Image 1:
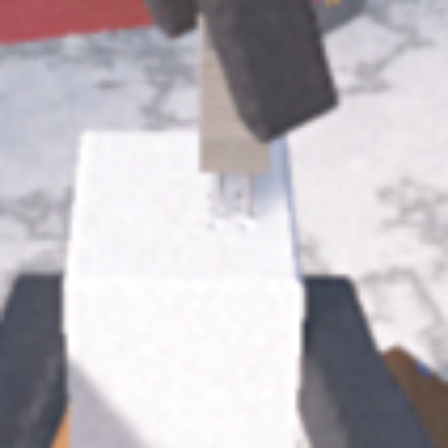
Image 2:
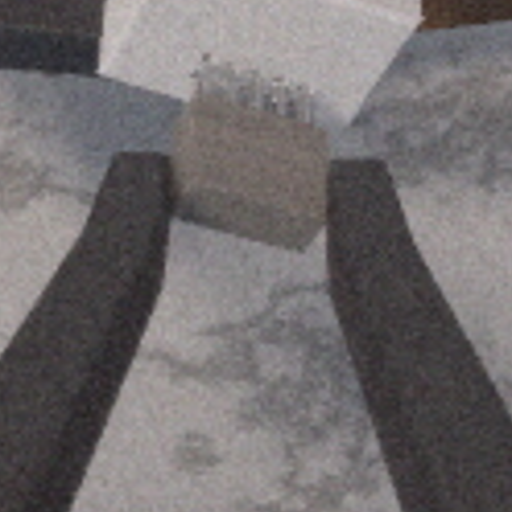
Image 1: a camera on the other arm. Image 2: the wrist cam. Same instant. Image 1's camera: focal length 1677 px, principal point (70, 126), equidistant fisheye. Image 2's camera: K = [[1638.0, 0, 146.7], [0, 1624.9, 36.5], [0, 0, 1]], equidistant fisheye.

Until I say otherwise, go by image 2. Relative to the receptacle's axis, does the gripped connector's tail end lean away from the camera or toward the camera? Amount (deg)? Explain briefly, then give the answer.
If it were straight, the gripped connector would be seen about 46° from end-on
It's seen about 47° from end-on
Its tail end leans 47 - 46 = 1° away from the camera, so its leading end points toward the camera
Answer: Away, 1°
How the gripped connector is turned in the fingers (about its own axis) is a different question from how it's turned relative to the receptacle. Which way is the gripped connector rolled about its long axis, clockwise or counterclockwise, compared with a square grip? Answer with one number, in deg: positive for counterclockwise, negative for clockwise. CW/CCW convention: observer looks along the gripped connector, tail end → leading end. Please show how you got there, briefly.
Across its leading end, its midline runs from (198, 72) to (304, 105)
Square in the fingers, that would run from (194, 87) to (309, 90)
So it's rolled about 22° clockwise
Answer: -22
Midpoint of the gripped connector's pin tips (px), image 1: (230, 185)
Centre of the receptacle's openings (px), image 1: (230, 194)
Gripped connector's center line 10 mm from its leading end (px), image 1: (232, 112)
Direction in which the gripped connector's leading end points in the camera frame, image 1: [0.02, 0.88, 0.48]
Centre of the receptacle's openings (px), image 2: (252, 82)
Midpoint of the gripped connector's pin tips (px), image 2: (252, 89)
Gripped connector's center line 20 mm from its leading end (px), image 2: (248, 204)
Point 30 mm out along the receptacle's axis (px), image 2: (247, 258)
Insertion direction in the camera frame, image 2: [0.06, -0.69, 0.72]
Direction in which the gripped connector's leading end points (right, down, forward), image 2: [0.06, -0.70, 0.71]
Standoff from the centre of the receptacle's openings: 1.2 mm
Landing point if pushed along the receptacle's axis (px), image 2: (252, 82)
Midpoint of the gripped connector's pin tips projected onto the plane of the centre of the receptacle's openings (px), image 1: (230, 194)
